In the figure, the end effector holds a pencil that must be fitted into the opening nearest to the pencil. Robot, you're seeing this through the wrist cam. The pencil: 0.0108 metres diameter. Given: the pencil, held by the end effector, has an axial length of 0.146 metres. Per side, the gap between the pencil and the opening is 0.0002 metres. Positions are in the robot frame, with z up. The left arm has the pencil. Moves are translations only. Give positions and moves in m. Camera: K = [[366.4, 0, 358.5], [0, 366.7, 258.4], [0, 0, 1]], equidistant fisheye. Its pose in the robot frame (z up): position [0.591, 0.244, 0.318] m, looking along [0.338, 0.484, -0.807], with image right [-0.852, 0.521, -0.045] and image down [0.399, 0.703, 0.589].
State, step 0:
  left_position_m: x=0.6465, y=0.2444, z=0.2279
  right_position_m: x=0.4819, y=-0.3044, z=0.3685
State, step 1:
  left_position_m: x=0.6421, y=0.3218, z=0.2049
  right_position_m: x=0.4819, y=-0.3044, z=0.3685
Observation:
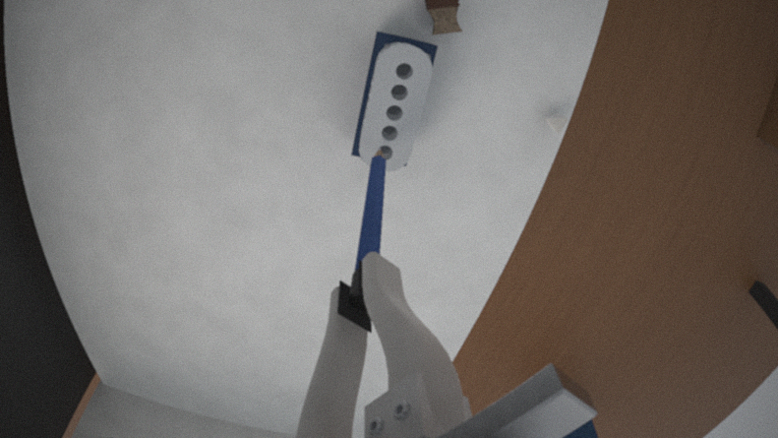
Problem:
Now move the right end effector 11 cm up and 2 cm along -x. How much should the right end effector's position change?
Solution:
x=-0.0200, y=0.0000, z=0.1100

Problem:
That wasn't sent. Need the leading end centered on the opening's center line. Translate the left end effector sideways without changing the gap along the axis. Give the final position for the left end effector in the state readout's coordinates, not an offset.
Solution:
x=0.6407, y=0.3266, z=0.2049

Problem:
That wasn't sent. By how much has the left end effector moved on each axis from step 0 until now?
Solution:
x=-0.0044, y=0.0774, z=-0.0230
